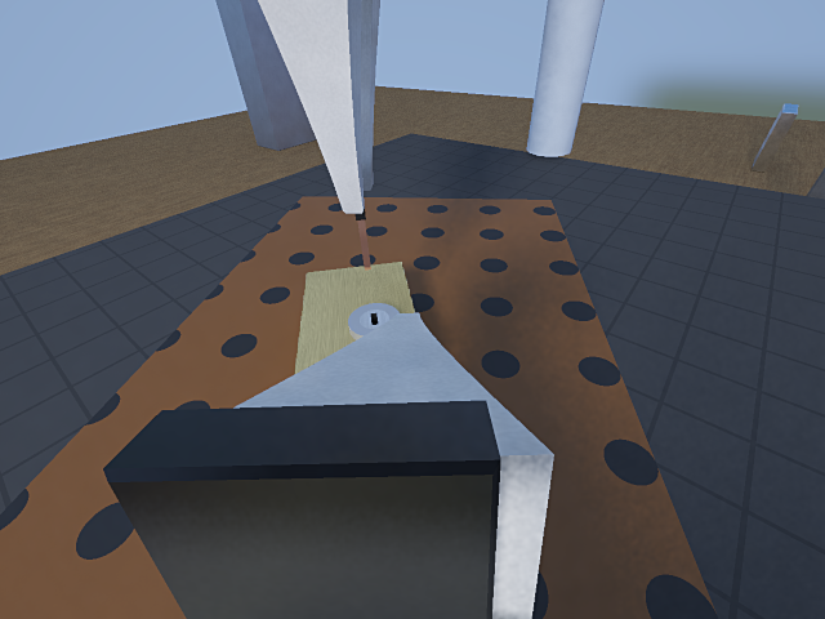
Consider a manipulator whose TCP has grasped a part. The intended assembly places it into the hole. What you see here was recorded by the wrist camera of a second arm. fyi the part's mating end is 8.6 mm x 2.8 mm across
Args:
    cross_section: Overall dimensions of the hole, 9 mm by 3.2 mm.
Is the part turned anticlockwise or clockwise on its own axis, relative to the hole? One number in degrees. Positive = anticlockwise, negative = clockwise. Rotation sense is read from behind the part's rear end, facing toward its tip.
0
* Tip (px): [367, 268]
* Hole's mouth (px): [374, 319]
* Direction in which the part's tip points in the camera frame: [0.04, 0.77, 0.63]
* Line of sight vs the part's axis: 59°
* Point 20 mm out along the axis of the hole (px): [369, 285]
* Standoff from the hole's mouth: 28.8 mm
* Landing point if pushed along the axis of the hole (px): [374, 318]
